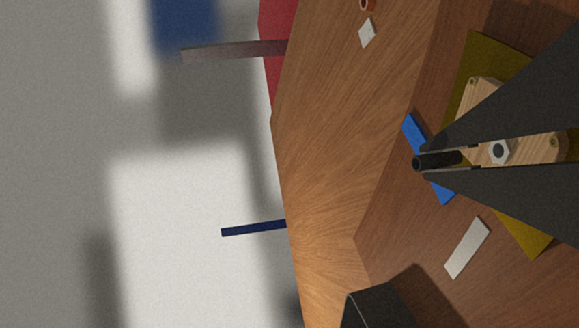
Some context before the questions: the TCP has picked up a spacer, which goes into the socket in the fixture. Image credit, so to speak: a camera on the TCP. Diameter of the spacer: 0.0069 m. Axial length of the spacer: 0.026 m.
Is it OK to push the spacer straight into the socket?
Yes. It's lined up and straight, so guide it straight in.

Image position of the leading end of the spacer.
[457, 157]

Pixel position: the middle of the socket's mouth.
[498, 150]

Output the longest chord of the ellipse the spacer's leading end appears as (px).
15

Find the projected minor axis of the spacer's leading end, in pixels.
10

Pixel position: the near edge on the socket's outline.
[503, 149]

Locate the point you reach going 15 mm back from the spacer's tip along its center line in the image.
[434, 160]

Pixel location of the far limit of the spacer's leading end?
[452, 157]

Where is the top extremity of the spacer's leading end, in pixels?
[456, 149]

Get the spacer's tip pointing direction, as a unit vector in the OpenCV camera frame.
[0.97, -0.12, 0.20]

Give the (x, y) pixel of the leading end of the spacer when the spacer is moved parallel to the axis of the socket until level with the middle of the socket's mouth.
[498, 149]

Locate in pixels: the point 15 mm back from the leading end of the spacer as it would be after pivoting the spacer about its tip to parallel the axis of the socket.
[434, 160]
